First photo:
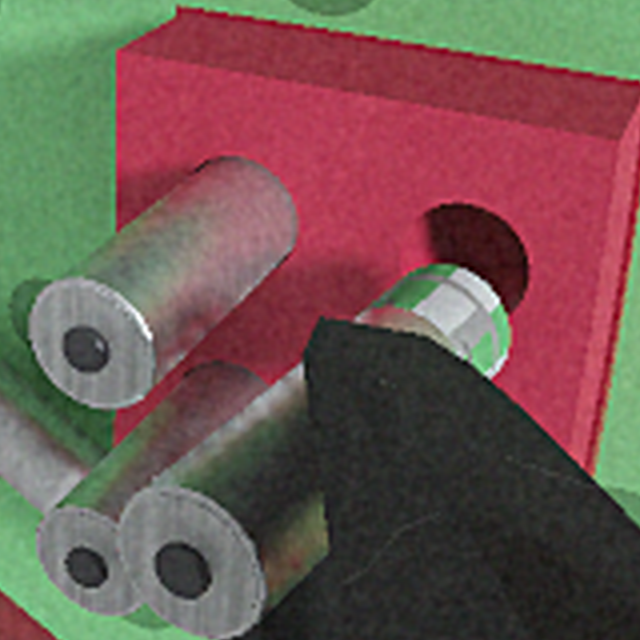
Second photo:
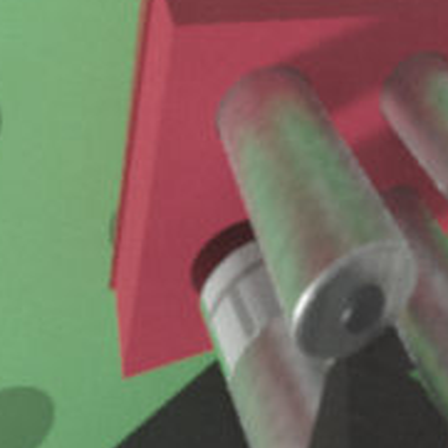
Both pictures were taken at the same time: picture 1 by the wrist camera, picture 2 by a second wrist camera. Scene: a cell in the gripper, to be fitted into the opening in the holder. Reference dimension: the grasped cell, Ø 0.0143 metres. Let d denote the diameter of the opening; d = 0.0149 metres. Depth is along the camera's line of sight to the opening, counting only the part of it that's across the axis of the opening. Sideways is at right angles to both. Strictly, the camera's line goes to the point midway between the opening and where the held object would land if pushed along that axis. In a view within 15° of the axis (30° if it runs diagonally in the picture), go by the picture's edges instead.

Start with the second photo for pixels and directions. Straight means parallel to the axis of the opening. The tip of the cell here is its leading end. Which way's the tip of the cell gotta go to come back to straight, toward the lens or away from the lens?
Away

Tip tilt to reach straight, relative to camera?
4° away from the camera.

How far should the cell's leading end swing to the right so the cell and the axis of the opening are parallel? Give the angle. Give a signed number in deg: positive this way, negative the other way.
+6

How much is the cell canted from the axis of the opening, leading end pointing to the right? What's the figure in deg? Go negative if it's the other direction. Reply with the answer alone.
-6

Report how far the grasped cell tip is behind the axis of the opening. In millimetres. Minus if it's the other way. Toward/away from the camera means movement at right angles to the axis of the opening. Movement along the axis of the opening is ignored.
-4
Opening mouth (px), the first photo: [464, 266]
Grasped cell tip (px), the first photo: [448, 325]
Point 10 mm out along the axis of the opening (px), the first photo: [436, 305]
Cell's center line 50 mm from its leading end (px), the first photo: [187, 566]
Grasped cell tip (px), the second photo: [248, 276]
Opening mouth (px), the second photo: [238, 258]
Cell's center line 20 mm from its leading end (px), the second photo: [308, 409]
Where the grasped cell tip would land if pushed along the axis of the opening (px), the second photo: [237, 240]
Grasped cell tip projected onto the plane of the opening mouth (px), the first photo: [467, 297]
